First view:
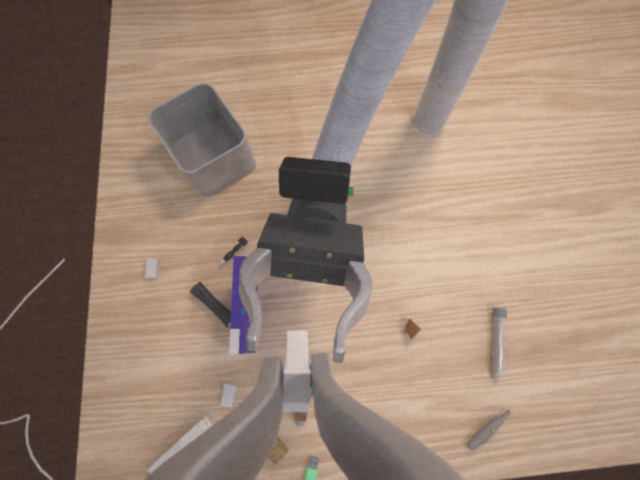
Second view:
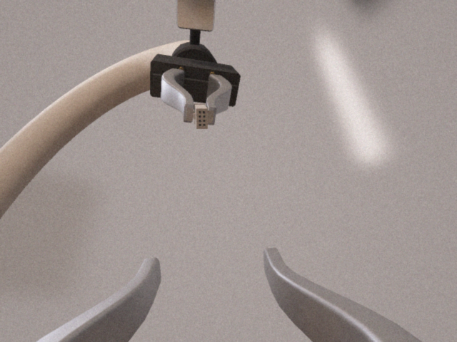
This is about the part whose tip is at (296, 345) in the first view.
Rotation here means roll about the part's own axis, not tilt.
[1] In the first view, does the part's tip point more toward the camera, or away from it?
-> away
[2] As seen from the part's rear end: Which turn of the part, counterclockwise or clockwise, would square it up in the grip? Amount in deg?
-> counterclockwise, 7°
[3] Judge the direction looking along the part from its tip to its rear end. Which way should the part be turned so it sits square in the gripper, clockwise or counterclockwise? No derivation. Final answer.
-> clockwise
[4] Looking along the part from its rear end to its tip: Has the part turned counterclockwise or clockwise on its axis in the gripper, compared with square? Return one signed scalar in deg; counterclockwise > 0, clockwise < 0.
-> -7
